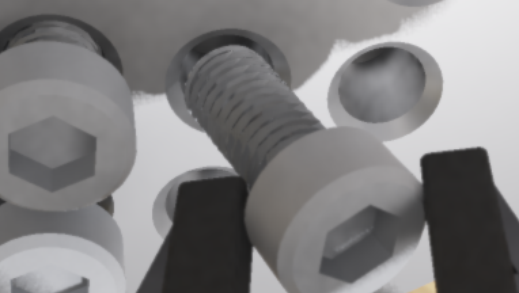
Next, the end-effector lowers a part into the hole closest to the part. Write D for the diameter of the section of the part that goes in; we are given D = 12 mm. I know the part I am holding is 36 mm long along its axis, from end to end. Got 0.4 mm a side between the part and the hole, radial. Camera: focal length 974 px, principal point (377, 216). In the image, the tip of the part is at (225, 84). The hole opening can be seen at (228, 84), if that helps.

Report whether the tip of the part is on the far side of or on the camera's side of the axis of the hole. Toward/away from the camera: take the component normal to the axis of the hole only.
Camera's side

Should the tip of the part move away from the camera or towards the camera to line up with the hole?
Away

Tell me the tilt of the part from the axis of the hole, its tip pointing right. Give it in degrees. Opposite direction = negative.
-17

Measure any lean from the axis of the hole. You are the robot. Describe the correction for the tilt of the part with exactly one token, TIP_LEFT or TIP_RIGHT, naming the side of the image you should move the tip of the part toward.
TIP_RIGHT

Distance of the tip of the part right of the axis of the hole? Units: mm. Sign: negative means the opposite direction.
0

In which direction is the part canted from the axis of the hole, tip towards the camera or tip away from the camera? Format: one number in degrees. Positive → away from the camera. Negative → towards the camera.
-2

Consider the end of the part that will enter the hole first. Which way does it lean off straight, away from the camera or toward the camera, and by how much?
Toward the camera, 2°

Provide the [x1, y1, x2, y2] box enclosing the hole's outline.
[180, 42, 276, 123]

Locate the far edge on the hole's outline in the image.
(237, 122)

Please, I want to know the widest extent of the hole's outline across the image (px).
96

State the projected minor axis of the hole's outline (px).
80

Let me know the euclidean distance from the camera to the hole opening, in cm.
13.2 cm

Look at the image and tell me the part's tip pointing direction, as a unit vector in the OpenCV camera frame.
[-0.51, -0.57, 0.65]

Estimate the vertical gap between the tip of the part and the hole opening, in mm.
2

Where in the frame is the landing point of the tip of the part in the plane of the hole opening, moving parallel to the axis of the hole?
(223, 77)
